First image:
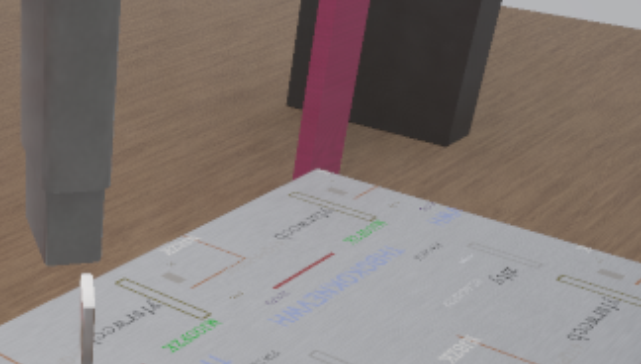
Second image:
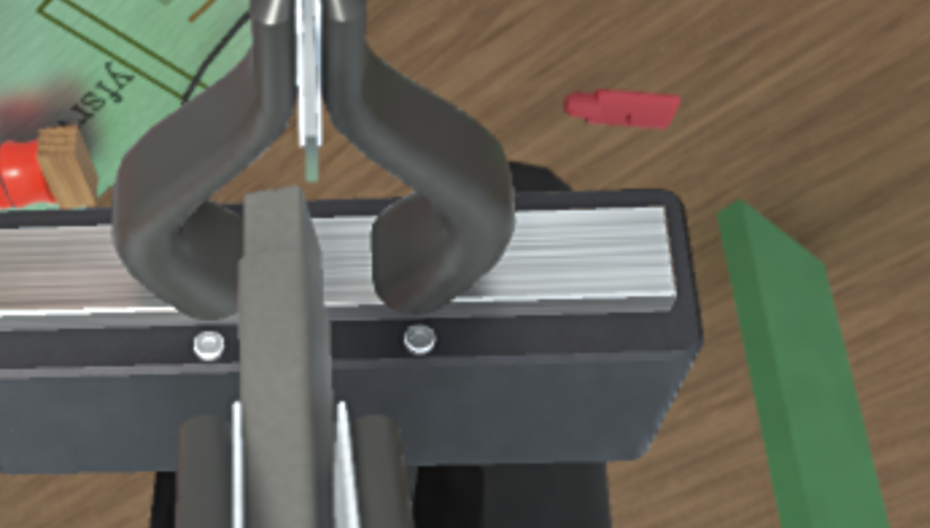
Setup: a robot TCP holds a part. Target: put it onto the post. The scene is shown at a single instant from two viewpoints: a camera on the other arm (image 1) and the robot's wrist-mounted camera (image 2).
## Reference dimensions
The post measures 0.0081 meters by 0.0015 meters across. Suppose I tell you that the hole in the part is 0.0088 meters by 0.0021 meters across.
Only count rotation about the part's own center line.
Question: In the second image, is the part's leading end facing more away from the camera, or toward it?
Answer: Away
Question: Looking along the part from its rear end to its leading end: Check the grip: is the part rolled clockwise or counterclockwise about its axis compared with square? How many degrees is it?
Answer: 14° counterclockwise
